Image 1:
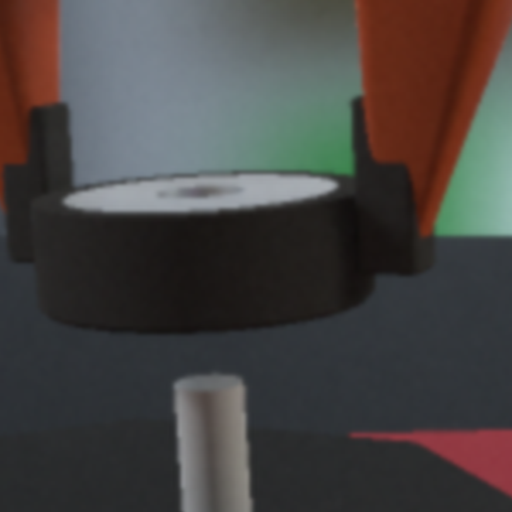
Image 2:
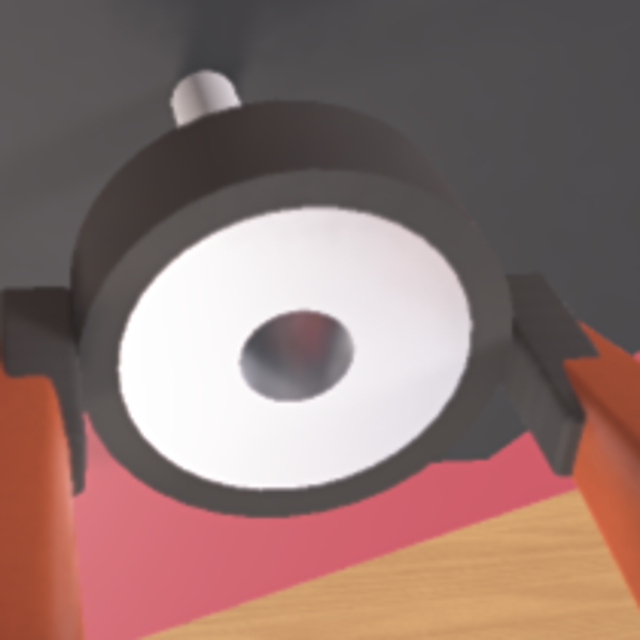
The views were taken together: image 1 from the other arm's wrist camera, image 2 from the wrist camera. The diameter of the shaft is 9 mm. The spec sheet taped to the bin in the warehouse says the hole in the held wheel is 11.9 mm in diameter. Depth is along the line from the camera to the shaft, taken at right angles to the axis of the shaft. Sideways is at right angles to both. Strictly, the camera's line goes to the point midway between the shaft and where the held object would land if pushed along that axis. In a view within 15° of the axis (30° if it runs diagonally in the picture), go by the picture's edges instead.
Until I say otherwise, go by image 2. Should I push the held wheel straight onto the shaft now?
Yes. It's lined up and straight, so slide it straight on.
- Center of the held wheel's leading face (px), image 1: (204,299)
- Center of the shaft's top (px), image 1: (208,382)
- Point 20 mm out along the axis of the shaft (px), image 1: (199,233)
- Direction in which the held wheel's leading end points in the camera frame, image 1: [0.07, 0.98, 0.17]
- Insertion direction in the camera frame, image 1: [0.08, 0.98, 0.16]
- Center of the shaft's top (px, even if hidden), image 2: (244,209)
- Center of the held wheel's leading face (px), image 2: (265,269)
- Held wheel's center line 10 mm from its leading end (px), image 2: (286,328)
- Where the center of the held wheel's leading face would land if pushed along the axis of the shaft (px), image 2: (244,212)
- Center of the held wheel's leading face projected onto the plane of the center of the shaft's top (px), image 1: (210,381)
